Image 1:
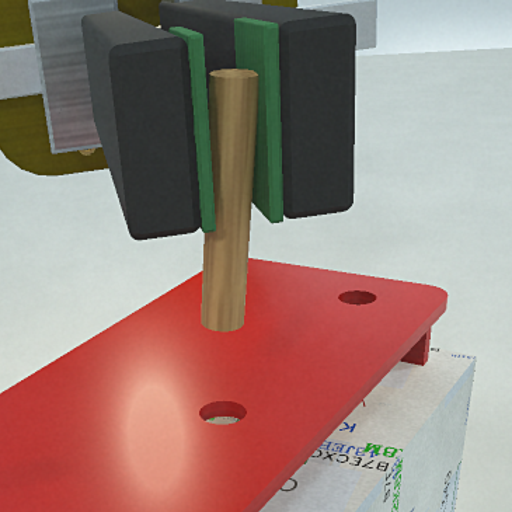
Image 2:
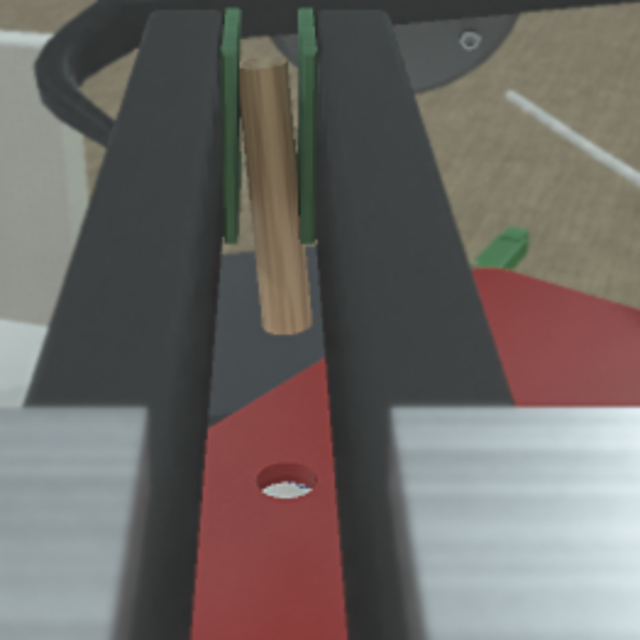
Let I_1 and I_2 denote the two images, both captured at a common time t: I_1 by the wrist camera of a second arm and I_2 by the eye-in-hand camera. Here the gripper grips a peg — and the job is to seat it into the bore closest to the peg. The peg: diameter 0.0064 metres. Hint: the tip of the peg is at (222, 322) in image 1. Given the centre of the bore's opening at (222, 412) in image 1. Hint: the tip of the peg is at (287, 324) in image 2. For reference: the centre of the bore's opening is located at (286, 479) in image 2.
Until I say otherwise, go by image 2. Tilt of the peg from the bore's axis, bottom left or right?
Right

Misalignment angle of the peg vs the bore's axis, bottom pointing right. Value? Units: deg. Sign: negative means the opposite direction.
4

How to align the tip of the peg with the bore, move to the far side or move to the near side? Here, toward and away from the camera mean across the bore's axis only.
Near side

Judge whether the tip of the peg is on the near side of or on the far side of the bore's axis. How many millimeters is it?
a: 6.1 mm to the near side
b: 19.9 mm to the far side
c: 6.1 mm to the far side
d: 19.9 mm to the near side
c

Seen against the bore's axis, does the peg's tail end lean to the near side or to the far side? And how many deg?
Far side, 3 degrees
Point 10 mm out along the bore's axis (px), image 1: (221, 358)
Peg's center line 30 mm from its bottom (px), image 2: (265, 99)
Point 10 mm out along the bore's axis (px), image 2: (284, 411)
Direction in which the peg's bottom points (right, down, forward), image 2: [0.09, 0.96, 0.26]
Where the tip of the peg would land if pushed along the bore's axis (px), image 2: (291, 453)
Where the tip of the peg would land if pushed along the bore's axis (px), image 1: (225, 431)

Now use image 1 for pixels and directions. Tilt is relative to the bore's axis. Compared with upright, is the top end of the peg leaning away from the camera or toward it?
toward
